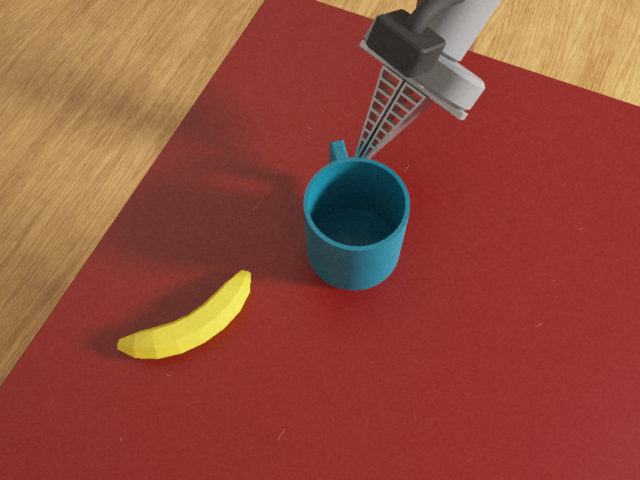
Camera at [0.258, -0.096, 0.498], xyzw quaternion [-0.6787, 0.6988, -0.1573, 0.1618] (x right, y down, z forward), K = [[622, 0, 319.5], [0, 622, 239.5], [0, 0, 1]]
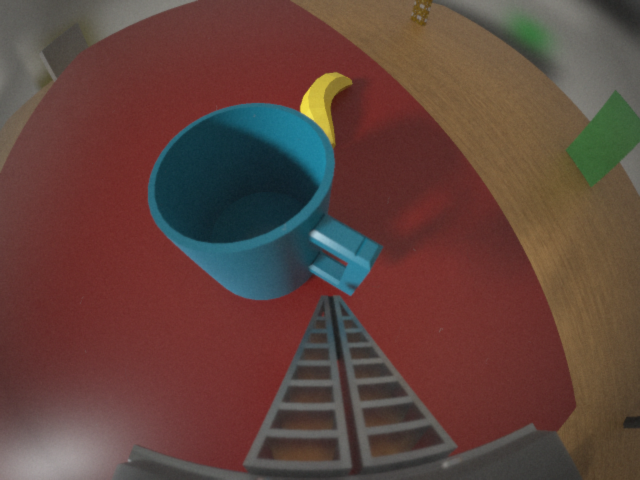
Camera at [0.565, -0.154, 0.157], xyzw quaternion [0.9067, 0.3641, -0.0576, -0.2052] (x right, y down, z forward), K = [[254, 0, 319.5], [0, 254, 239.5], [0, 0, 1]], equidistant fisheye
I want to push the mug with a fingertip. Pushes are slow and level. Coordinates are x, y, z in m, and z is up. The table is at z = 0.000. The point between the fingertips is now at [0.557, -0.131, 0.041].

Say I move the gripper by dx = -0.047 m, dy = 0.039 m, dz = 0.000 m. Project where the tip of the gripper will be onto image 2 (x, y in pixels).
[314, 190]

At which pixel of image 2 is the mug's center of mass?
[262, 221]

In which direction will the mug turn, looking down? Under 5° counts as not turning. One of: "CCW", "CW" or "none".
CCW

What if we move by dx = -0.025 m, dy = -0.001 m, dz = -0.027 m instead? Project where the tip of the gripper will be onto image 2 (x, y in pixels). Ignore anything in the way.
[292, 280]

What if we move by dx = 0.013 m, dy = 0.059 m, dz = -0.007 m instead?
[415, 241]
